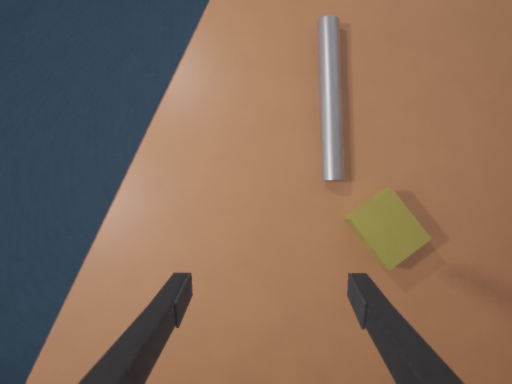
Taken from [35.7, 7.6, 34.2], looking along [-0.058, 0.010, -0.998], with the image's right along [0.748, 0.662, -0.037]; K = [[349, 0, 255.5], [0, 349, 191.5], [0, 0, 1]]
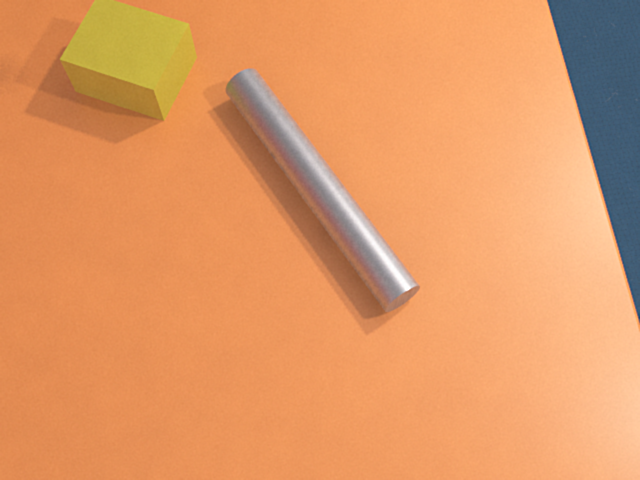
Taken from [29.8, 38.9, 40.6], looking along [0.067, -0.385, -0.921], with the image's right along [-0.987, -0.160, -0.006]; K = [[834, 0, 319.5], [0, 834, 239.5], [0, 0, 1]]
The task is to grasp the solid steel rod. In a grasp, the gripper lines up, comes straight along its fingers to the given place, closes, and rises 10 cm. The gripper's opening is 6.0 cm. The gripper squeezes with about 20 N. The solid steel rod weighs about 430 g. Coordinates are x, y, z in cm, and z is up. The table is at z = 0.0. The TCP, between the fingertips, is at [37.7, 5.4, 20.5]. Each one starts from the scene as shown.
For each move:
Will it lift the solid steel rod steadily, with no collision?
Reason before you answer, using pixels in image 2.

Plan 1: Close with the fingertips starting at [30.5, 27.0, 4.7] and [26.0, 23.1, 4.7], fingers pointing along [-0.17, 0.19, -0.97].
Open fingertips: [351, 309] and [458, 243]
Their height above the table: 4.7 cm
Way in: clear.
Between the pads: nothing. They close 9.6 cm to the side of it.
Answer: No.

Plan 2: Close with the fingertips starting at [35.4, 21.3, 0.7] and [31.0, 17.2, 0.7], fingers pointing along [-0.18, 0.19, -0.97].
Open fingertips: [272, 216] and [365, 160]
Their height above the table: 0.7 cm
Way in: clear.
The fingers overlap it by 1.6 cm from their tips.
Width at the pads: 2.0 cm
Once gripped, the pads press on it head-on.
Weight: about 430 g
Center of mass: [317, 184]
The pads can hold that.
Answer: Yes.

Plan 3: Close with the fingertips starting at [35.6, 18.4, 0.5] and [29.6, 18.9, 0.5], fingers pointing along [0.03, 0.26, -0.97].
Open fingertips: [279, 168] and [387, 194]
Their height above the table: 0.5 cm
Way in: a finger hits the solid steel rod at [282, 141].
Answer: No.

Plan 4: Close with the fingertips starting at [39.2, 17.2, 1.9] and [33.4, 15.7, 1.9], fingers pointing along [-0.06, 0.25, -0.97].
Open fingertips: [216, 128] and [327, 119]
Their height above the table: 1.9 cm
Way in: clear.
The fingers overlap it by 0.4 cm from their tips.
They meet a corner or a slope.
That's too steep for friction to hold.
Answer: No.

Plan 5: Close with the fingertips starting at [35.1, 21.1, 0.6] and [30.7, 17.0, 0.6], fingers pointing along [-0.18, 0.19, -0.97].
Open fingertips: [279, 215] and [372, 159]
Their height above the table: 0.6 cm
Way in: clear.
The fingers overlap it by 1.7 cm from their tips.
Width at the pads: 2.0 cm
Once gripped, the pads press on it head-on.
Weight: about 430 g
Center of mass: [317, 184]
The pads can hold that.
Answer: Yes.
